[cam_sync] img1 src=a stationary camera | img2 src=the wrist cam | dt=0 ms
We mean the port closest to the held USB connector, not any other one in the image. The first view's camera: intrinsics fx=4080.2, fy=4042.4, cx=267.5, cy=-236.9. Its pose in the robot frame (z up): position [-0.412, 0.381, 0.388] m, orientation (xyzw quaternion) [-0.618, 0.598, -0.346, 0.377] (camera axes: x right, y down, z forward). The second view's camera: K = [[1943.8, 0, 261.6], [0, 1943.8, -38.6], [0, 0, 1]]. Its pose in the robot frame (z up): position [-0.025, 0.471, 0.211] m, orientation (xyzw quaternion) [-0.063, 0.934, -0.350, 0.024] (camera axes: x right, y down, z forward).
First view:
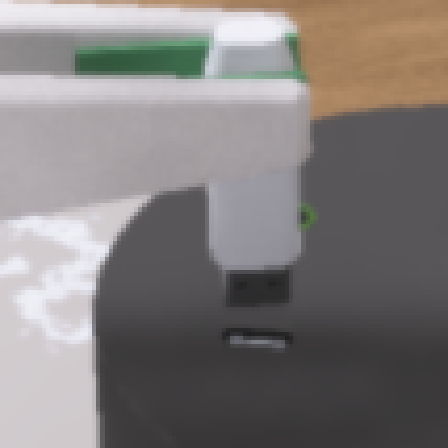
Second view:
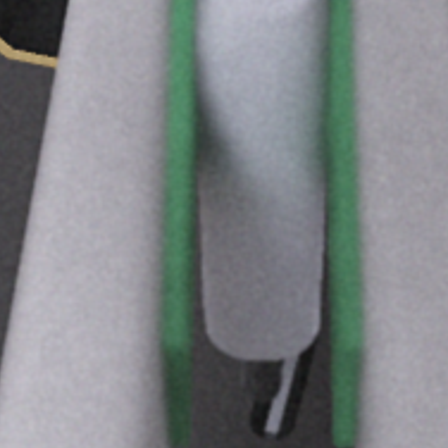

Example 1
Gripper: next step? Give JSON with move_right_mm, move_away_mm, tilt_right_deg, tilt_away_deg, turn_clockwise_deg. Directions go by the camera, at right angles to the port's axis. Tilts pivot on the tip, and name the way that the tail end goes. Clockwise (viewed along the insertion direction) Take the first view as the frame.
{"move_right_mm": -0.1, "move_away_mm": -1.4, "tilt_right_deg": 0, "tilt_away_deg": 0, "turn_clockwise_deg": 14}

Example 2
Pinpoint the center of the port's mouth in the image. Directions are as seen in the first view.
(257, 336)

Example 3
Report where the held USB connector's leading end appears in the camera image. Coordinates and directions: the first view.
(257, 301)

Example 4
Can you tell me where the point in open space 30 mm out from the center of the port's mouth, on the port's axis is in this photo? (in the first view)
(251, 128)

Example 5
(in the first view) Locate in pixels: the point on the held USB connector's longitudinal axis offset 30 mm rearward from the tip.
(250, 91)

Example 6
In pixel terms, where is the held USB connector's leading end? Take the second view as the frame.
(262, 346)

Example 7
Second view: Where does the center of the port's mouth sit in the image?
(283, 381)

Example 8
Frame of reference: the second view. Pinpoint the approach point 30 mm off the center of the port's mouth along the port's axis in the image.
(288, 108)

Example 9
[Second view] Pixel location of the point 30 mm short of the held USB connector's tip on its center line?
(262, 57)

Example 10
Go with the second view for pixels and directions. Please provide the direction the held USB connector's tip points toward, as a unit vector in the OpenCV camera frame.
[0.00, 0.66, 0.75]

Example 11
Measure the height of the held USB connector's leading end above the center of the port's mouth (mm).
4.2 mm

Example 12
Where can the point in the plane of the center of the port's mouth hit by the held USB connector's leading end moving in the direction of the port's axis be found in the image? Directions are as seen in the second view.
(262, 378)

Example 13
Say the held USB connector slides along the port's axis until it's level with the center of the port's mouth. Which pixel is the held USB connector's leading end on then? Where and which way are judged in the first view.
(258, 329)
